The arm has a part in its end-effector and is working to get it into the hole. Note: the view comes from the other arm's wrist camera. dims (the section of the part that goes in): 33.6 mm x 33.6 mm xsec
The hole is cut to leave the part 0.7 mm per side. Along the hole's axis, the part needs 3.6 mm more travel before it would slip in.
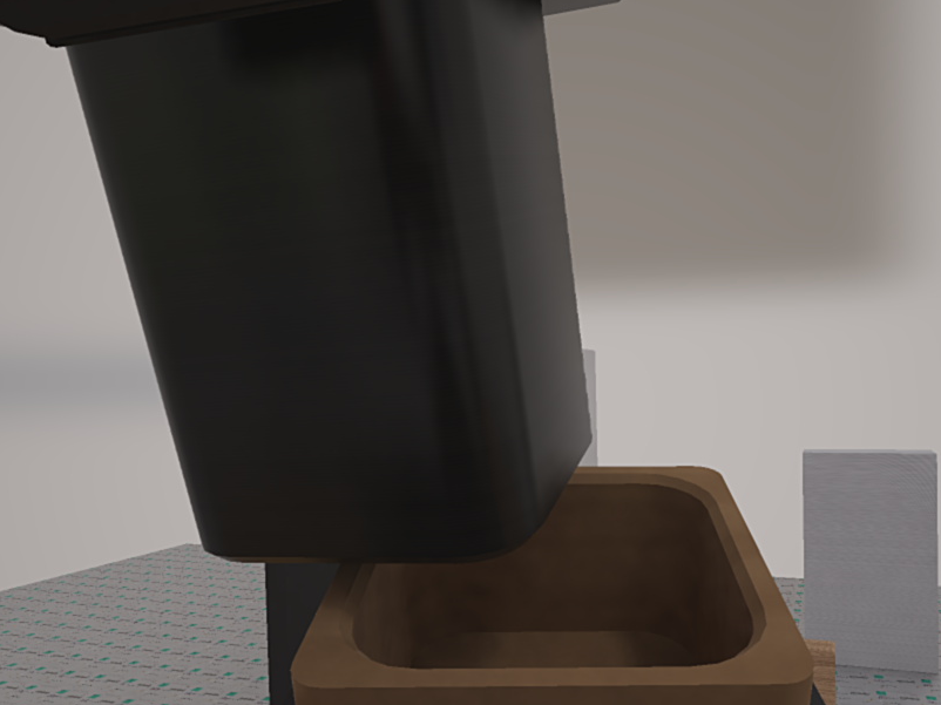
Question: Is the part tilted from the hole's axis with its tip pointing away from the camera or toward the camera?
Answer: Toward

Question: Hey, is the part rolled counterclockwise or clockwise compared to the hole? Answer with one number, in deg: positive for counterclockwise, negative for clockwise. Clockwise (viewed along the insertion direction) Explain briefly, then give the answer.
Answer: Across its tip, its midline runs from (288,494) to (560,489)
Matched to the hole, that would run from (272,509) to (564,474)
So it's rolled about 14° clockwise
Answer: -14

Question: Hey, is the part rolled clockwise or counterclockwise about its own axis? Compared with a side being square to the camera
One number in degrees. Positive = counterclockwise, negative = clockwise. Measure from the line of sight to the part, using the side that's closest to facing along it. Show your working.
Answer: Across its tip, its midline runs from (288,494) to (560,489)
Square to the camera, that would run from (264,522) to (560,463)
So it's rolled about 27° clockwise
Answer: -27

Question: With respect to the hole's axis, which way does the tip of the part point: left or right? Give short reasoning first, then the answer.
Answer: Tip at (417,492)
30 mm back along its center line: (363,199)
If it were straight, that would be at (398,198)
The difference has a component of 37.3 px left
At about 10.87 px/mm, that's 37.3 / 10.87 = 3.4 mm
Its tail end leans asin(3.4 / 30) = 7° that way, so its tip points right
Answer: Right

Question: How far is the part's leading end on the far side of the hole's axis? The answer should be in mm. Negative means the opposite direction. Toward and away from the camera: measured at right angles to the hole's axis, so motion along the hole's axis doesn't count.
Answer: 7.1
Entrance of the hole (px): (553,549)
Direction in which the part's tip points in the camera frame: [0.12, 0.95, 0.28]
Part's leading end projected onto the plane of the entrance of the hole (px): (419,523)
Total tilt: 8°
